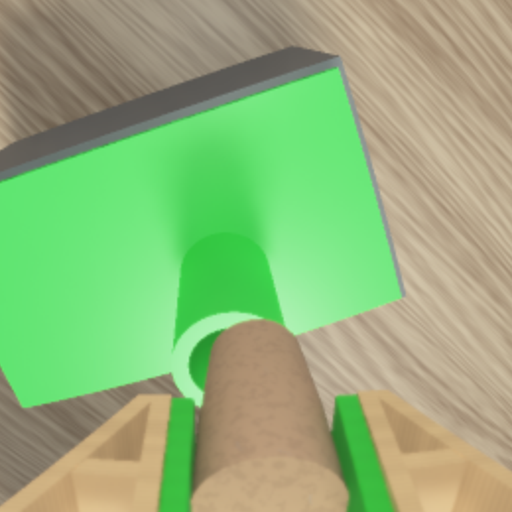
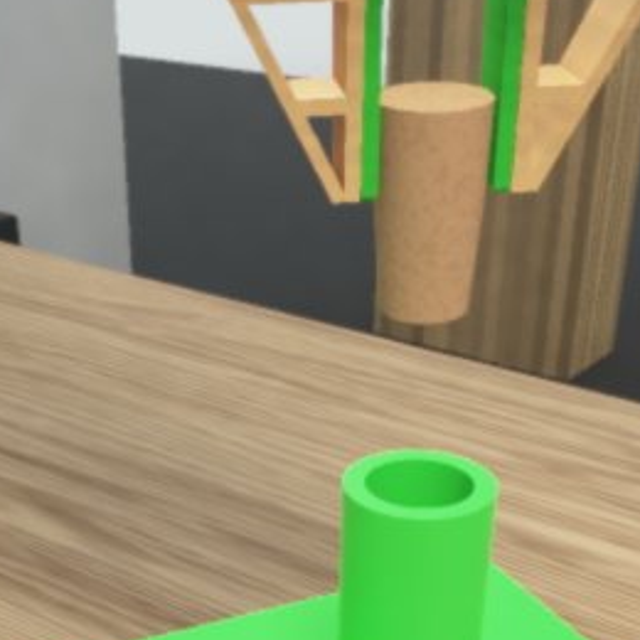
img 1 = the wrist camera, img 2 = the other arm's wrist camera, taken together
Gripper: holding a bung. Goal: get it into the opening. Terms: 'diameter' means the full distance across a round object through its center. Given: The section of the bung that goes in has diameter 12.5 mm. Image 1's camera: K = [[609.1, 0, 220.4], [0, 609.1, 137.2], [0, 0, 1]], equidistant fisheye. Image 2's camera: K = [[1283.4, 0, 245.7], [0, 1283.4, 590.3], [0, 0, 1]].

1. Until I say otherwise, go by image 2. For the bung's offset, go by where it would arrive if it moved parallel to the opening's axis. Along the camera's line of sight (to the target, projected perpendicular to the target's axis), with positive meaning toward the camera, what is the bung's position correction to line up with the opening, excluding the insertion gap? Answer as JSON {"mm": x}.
{"mm": 12.1}

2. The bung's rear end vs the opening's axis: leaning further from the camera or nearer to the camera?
Nearer
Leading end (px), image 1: (255, 357)
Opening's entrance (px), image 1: (232, 365)
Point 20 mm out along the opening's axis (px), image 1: (239, 449)
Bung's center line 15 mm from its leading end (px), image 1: (263, 441)
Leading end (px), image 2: (423, 306)
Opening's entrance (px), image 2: (419, 483)
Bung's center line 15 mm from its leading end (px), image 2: (429, 181)
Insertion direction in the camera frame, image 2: [0.01, 0.85, 0.52]
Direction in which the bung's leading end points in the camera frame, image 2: [0.03, 0.83, 0.56]
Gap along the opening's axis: 17.6 mm
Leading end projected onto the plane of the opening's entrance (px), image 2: (414, 440)
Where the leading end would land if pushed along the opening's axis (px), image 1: (246, 294)
